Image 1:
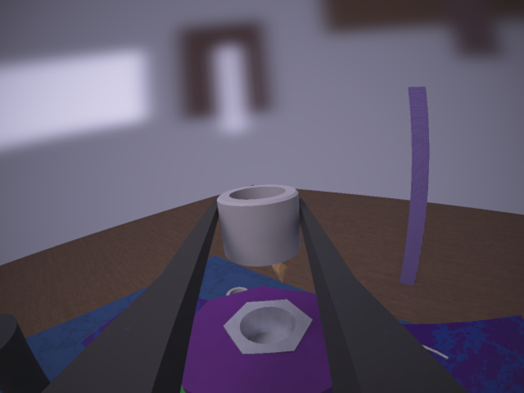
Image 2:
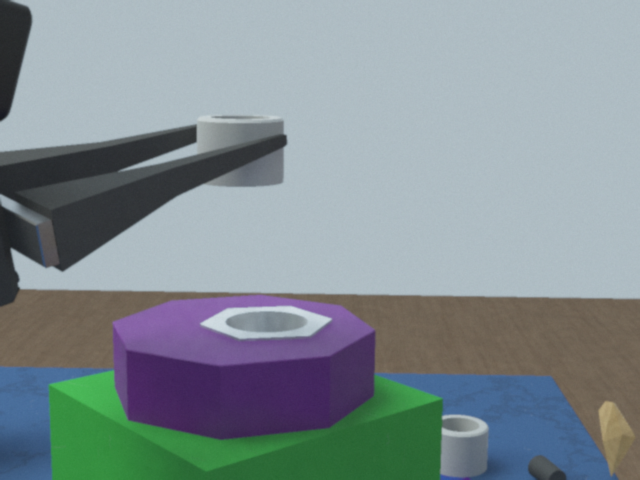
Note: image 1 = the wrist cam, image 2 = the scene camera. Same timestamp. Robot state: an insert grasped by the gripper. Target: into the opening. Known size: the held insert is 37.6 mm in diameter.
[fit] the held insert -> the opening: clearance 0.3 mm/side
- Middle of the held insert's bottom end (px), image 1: [262, 247]
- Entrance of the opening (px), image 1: [267, 323]
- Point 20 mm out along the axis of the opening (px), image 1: [265, 301]
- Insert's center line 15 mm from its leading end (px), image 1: [259, 218]
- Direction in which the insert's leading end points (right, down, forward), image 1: [0.09, 0.96, 0.26]
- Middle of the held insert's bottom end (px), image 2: [240, 181]
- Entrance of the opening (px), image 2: [266, 321]
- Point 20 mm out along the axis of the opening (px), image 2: [266, 279]
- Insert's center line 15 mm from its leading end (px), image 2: [240, 147]
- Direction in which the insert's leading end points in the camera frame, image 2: [-0.01, 0.98, 0.18]
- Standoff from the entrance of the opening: 66.4 mm
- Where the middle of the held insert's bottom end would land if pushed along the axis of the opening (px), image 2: [241, 328]
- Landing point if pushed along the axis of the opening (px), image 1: [271, 340]

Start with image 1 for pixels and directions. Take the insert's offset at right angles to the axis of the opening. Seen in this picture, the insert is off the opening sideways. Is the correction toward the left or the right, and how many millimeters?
Toward the left, 1.5 mm

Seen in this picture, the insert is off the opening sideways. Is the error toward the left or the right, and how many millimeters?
Toward the right, 1.5 mm

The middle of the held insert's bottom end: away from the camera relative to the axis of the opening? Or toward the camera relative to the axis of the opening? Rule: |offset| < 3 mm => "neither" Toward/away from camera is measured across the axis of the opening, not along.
Toward

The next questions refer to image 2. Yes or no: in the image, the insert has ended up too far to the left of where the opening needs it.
Yes

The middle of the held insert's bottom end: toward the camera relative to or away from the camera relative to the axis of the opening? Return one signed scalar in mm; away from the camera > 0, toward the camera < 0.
-11.6
